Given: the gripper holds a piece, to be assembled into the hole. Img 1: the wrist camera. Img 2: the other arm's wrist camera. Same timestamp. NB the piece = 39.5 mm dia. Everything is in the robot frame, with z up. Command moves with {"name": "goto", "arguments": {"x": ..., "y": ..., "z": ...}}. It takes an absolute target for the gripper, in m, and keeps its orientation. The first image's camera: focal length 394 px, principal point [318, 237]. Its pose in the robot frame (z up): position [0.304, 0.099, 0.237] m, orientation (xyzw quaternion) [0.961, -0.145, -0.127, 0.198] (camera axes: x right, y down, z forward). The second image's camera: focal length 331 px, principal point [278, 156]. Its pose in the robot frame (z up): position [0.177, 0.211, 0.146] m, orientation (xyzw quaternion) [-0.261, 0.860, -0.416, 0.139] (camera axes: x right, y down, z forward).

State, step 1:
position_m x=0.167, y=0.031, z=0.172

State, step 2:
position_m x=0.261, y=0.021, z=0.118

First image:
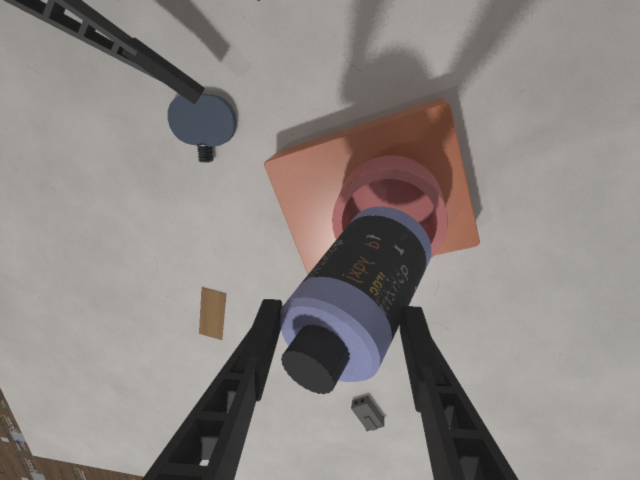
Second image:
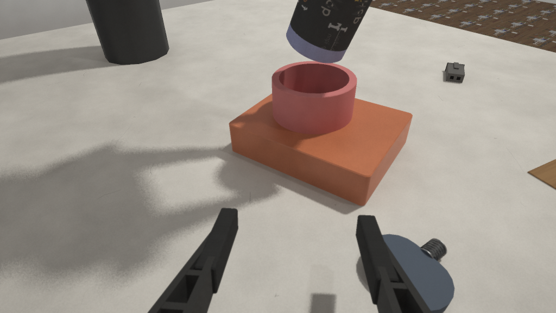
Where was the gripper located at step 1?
x=0.167, y=0.031, z=0.172
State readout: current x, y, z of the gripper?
x=0.261, y=0.021, z=0.118
